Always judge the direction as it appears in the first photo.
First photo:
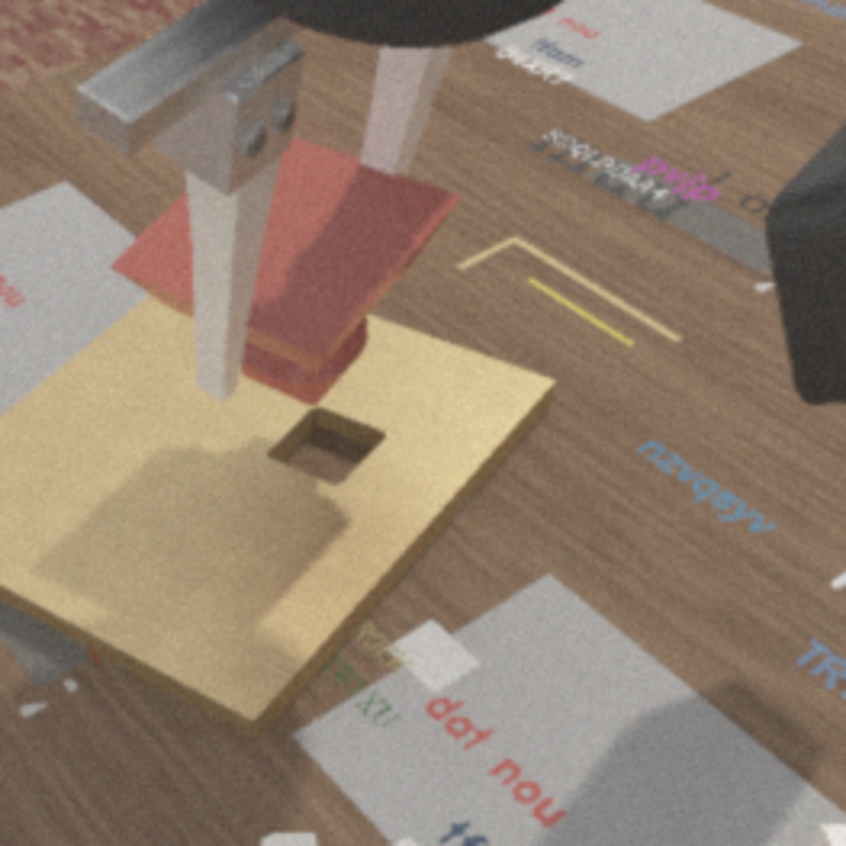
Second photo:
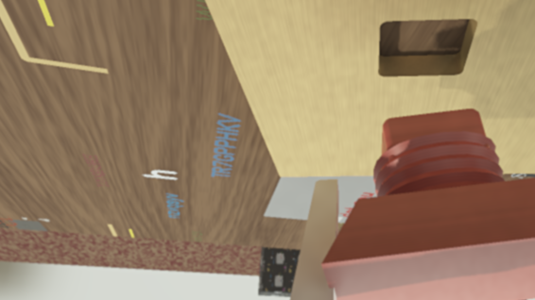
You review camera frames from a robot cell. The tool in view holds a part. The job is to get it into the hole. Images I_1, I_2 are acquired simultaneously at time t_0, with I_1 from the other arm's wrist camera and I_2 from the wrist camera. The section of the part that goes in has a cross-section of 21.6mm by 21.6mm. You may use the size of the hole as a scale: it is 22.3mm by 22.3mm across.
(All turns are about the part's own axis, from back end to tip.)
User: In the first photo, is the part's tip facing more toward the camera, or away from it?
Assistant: Away
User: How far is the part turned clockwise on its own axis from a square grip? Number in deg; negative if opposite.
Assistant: 0
